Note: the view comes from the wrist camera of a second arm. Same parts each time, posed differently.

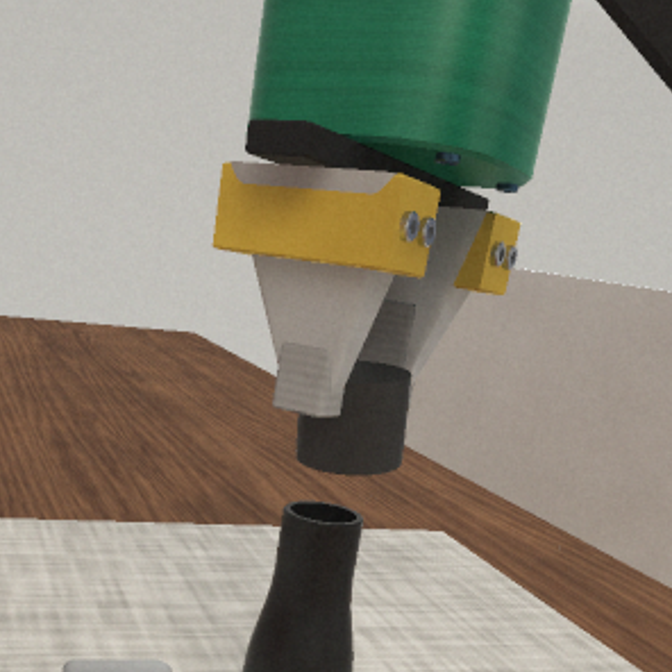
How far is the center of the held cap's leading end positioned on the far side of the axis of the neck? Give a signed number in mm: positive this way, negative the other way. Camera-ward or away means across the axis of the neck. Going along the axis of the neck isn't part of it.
0.0

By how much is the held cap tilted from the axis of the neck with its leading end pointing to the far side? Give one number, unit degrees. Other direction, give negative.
+4.2

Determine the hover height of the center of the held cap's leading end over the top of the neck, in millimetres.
14.3

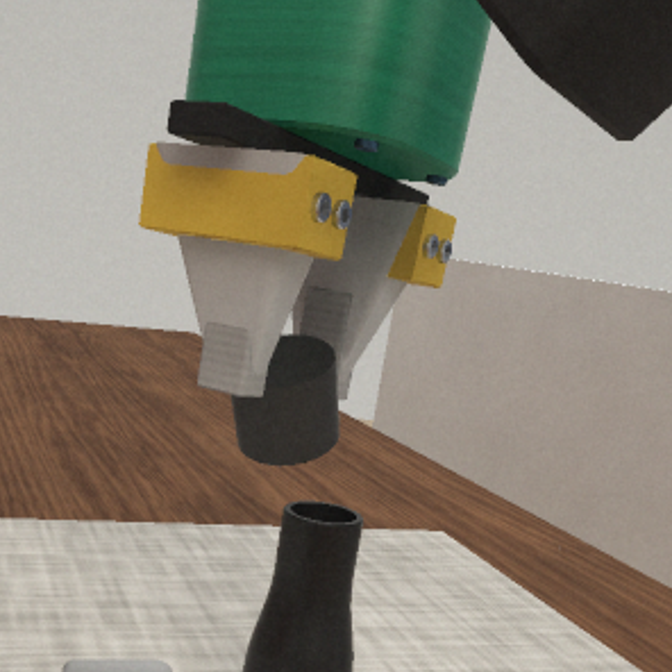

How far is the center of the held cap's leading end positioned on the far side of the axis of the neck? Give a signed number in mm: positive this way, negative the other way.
+7.8

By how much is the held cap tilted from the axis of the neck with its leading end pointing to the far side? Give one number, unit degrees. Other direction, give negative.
+21.8

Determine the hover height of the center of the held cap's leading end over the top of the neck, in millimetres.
16.0

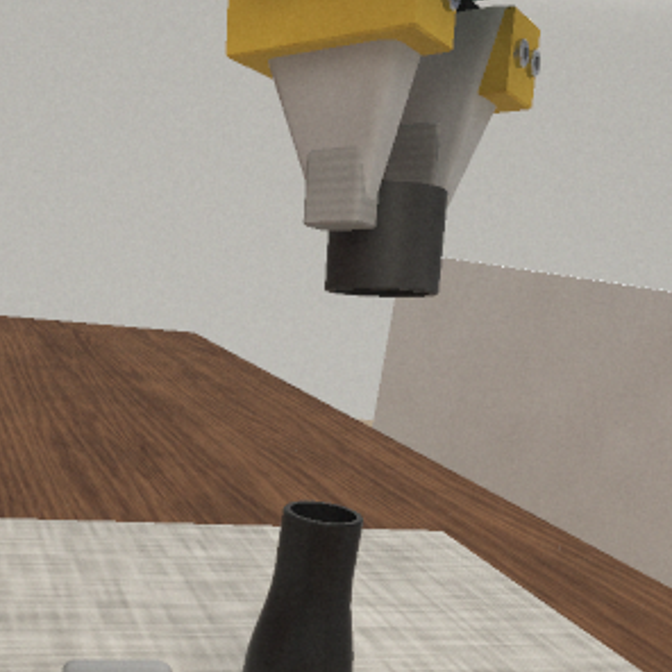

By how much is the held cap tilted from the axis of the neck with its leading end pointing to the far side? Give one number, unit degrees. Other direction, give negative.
-7.0

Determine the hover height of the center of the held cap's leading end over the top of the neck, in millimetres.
53.5
